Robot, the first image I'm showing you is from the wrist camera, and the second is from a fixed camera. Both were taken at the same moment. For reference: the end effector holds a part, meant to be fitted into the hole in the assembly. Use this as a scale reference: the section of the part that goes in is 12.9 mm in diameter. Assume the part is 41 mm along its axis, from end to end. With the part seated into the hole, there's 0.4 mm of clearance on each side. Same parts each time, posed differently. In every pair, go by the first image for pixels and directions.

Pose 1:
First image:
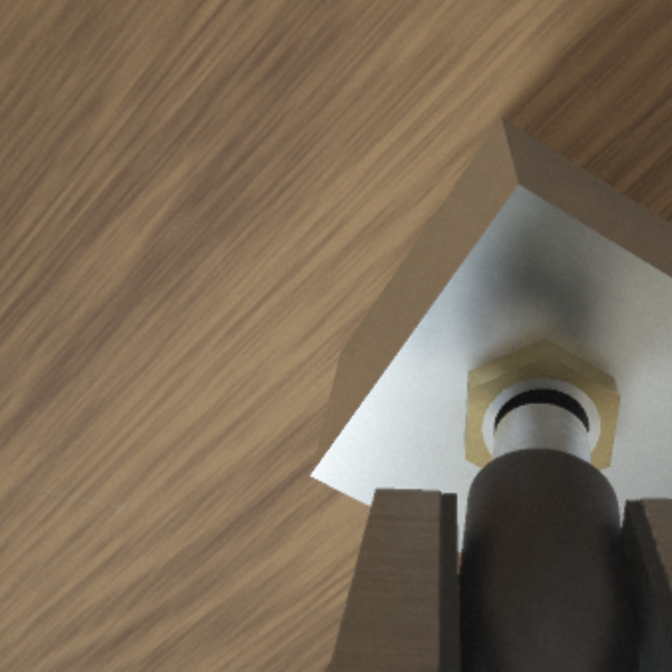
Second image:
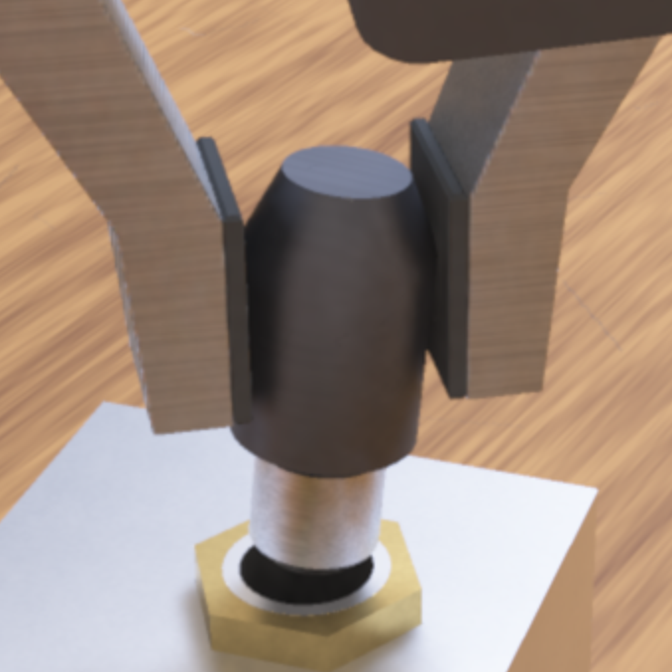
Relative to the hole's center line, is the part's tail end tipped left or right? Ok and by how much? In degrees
6° left
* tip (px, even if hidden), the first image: [541, 432]

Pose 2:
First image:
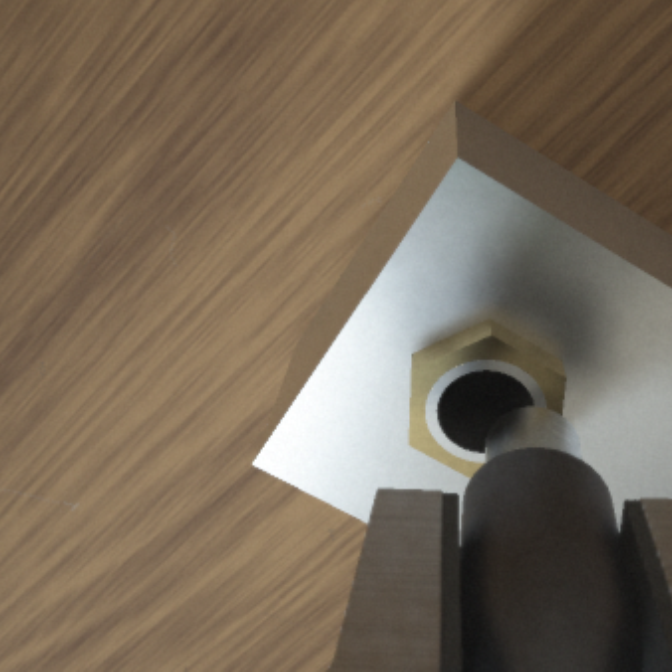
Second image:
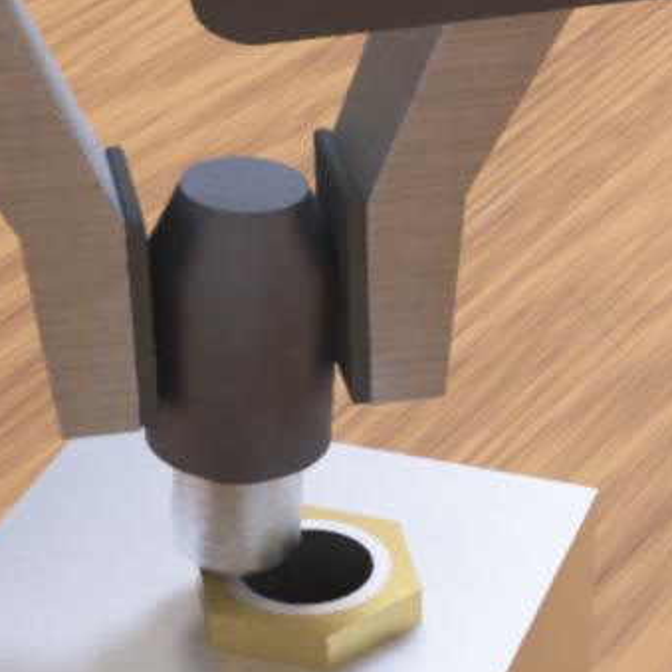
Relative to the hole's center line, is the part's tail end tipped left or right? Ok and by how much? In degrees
3° left
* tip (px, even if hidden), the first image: [532, 437]

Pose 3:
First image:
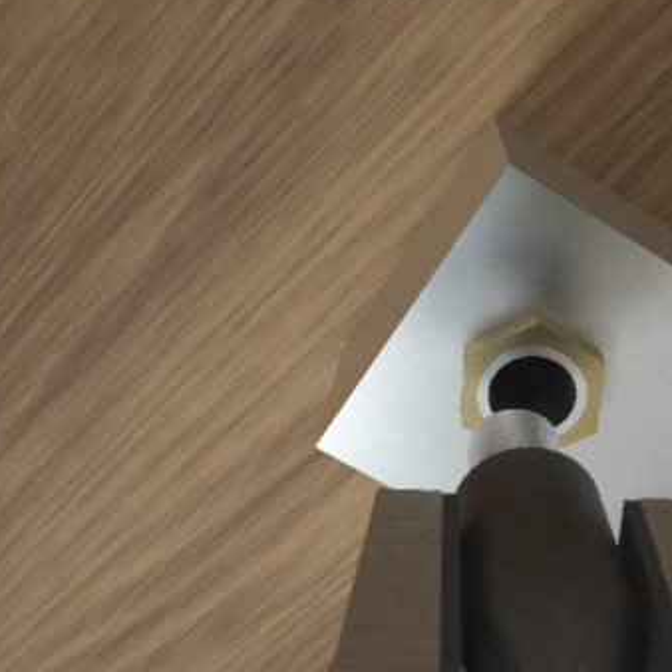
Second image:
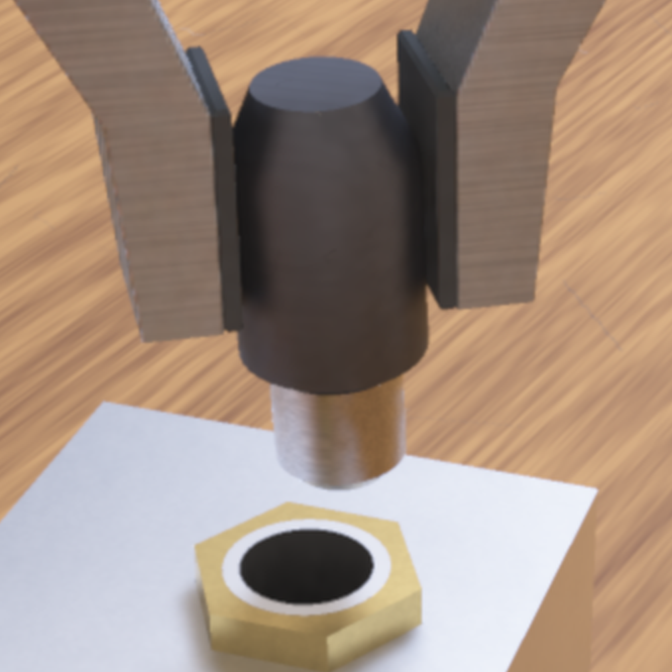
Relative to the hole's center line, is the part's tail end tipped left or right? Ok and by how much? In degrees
2° right
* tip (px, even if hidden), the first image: [511, 441]

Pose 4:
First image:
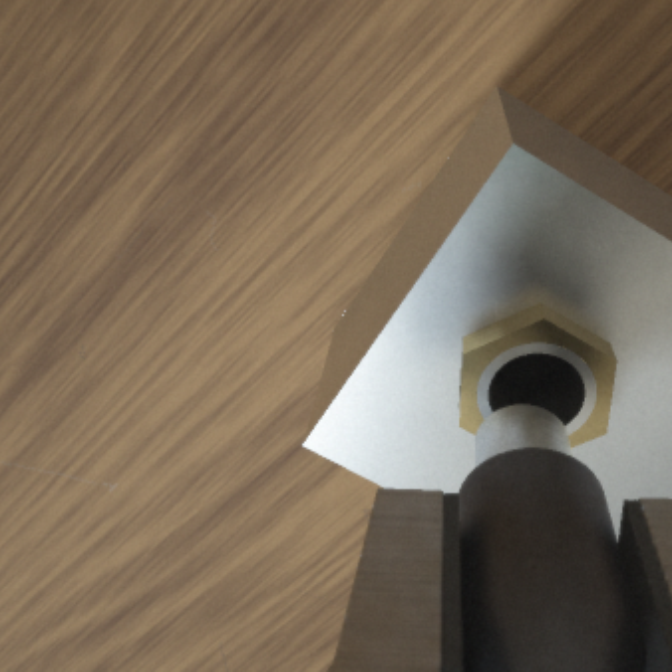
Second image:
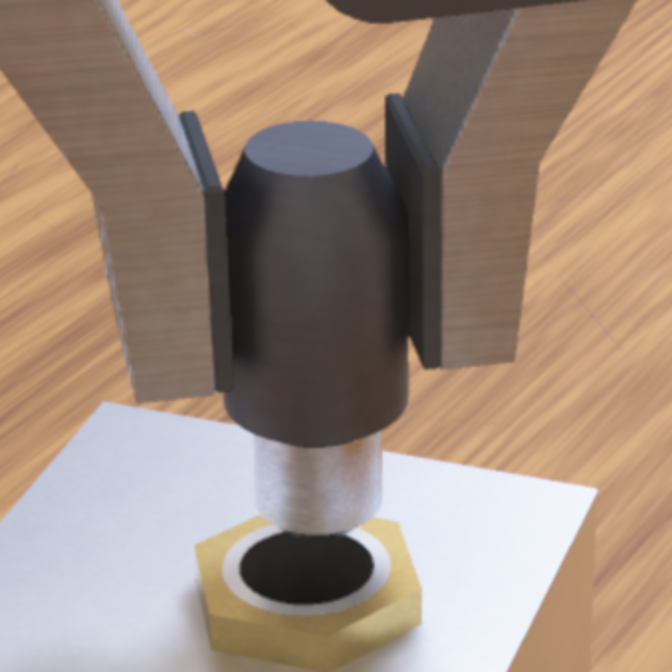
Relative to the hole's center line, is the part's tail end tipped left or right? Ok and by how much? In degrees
0°
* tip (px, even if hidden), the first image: [520, 434]
